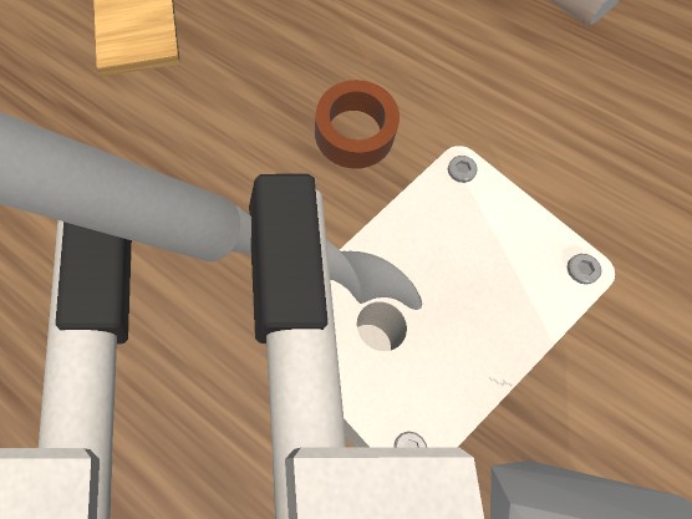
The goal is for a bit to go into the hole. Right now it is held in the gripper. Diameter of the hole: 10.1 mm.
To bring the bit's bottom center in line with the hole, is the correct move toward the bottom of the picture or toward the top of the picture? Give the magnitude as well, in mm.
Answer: 4.9 mm down
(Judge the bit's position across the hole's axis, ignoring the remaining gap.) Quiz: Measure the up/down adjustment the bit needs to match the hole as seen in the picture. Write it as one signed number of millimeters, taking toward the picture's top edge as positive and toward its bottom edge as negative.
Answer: -4.9 mm
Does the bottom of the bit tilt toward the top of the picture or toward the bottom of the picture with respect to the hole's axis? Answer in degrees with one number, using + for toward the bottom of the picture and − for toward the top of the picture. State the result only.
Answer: -1.1
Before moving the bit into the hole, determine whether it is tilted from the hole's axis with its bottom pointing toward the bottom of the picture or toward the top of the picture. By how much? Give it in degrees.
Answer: 1.1° up
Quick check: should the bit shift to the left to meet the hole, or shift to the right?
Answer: It should shift to the left.
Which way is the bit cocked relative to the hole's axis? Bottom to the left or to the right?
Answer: Right
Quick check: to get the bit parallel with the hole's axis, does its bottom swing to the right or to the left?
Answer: Left
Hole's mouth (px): (381, 326)
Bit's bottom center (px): (404, 291)
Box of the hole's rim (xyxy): [356, 301, 406, 351]
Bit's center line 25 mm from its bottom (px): (338, 269)
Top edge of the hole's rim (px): (378, 301)
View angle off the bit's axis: 26.9°
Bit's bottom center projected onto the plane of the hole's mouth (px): (398, 301)
